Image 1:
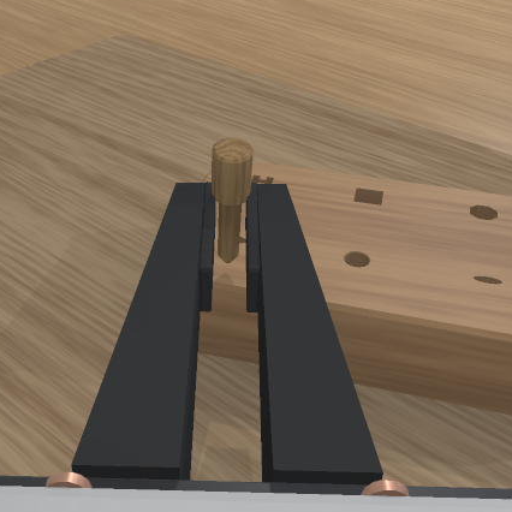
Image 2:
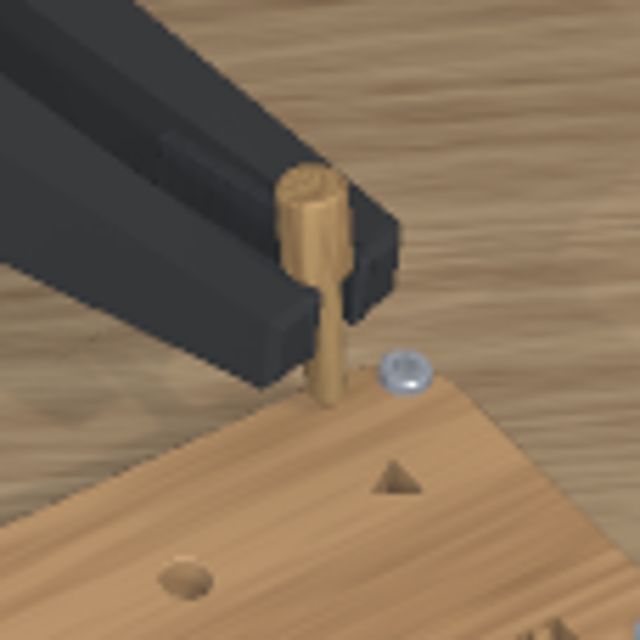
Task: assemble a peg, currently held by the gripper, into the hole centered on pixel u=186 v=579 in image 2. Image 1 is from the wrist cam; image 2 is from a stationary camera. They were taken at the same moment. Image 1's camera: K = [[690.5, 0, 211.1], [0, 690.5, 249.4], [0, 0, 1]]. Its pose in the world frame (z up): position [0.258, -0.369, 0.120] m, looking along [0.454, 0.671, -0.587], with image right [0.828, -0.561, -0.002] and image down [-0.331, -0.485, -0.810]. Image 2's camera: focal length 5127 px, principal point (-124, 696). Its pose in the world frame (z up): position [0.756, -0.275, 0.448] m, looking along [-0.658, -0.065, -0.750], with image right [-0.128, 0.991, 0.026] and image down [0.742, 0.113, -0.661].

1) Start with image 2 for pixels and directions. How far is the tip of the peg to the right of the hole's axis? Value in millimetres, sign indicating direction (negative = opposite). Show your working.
Bottom at (327, 406), hole at (186, 579)
Gap along the axis ≈ 2.3 mm
Pushed straight in, it lands at (326, 420)
Its miss has a component of 120.0 px to the right
Scale that way ≈ 8.73 px/mm
Offset = 120.0 / 8.73 = 13.7 mm
Final answer: 13.7

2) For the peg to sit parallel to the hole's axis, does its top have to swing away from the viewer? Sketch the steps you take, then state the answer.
If it were straight, the peg would be seen about 45° from end-on
It's seen about 50° from end-on
Its top leans 50 - 45 = 5° away from the viewer, so its bottom points toward the viewer
Final answer: no

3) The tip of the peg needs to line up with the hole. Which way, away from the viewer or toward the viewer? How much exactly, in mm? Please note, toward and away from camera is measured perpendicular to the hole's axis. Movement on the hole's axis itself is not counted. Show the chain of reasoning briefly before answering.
Image 2: bottom at (327, 406), hole at (186, 579)
Image 1: bottom at (227, 261), hole at (356, 259)
Let g be the gap along the axis, d the offset away from image 2's camera, and s the offset to the right in image 2
s ≈ 13.7 mm
In image 2 it looks 21.6 mm out along the axis: 0.68 g + 0.73 d - 0.01 s = 21.6
In image 1 it looks -4.8 mm out along the axis: 0.81 g - 0.44 d + 0.39 s = -4.8
Solving: g = 2.4 mm, d = 27.5 mm
Final answer: 27.5 mm toward

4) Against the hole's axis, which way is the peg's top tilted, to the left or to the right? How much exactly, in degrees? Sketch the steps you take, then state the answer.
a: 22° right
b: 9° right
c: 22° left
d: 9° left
Bottom at (327, 406)
30 mm back along its center line: (312, 200)
If it were straight, that would be at (352, 217)
The difference has a component of 41.5 px to the left
At about 8.96 px/mm, that's 41.5 / 8.96 = 4.6 mm
Its top leans asin(4.6 / 30) = 9° that way, so its bottom points to the right
Final answer: d
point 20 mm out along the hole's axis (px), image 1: (367, 185)
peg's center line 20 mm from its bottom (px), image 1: (230, 195)
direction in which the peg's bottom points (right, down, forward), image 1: [-0.01, 0.69, 0.72]
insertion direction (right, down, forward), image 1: [0.00, 0.81, 0.59]
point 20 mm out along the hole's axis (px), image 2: (199, 456)
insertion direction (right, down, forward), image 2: [-0.03, 0.66, 0.75]
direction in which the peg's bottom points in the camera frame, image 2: [0.12, 0.73, 0.67]
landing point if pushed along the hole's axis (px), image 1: (227, 269)

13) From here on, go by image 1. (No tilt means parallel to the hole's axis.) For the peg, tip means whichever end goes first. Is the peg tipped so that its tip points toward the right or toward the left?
Its tip points toward the left.

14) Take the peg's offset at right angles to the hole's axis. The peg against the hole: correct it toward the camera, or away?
away

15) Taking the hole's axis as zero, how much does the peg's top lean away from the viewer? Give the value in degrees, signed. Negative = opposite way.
-10
